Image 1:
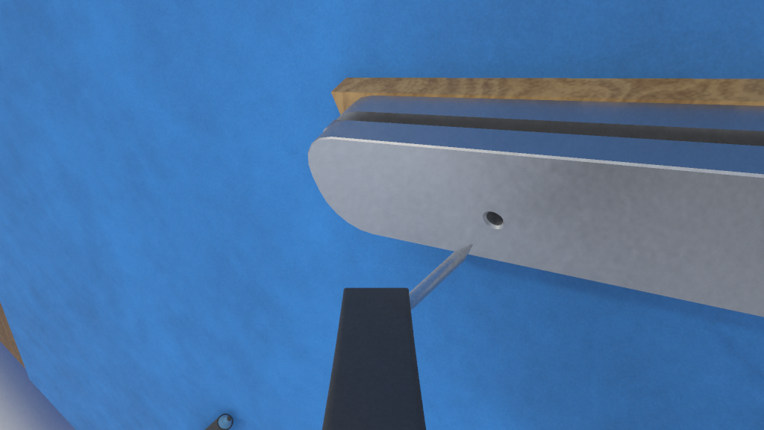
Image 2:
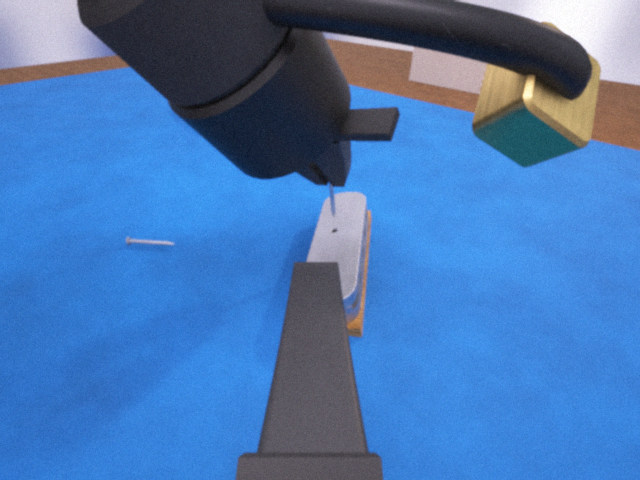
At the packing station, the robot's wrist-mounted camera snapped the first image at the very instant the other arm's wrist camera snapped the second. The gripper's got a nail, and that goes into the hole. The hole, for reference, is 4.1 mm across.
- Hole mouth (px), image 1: (493, 220)
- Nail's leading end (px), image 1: (472, 244)
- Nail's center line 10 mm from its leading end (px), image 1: (441, 272)
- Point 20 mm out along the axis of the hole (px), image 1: (452, 282)
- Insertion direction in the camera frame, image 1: [0.53, -0.65, 0.54]
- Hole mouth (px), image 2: (334, 230)
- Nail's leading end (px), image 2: (334, 218)
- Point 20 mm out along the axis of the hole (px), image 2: (329, 205)
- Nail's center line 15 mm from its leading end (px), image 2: (332, 196)
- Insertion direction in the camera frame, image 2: [0.19, 0.81, 0.56]
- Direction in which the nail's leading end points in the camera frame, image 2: [0.10, 0.92, 0.39]
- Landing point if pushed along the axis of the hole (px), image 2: (336, 229)
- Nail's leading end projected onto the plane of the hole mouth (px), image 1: (491, 215)

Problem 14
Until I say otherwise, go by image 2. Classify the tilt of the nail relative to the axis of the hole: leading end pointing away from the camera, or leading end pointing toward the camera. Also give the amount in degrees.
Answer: Toward, 11°

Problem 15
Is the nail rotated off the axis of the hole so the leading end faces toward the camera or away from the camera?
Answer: Toward

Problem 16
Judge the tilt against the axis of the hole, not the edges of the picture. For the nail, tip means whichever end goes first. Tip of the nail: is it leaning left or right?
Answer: Left.

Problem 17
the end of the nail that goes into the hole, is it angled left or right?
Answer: left
